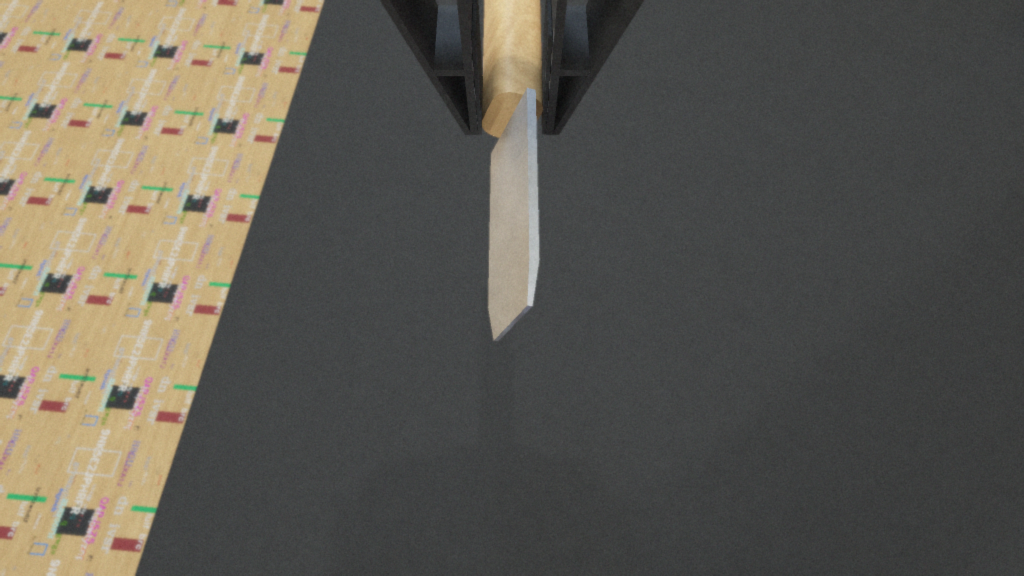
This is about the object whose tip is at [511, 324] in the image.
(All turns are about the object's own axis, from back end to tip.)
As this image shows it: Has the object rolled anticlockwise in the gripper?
no
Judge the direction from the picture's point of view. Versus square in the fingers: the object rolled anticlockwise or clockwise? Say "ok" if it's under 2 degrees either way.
clockwise
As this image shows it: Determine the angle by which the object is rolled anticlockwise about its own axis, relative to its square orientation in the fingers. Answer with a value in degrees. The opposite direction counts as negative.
-20.3
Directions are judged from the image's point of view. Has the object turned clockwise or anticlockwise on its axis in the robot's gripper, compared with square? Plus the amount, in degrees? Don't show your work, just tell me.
20.3 degrees clockwise
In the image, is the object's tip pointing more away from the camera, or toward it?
toward
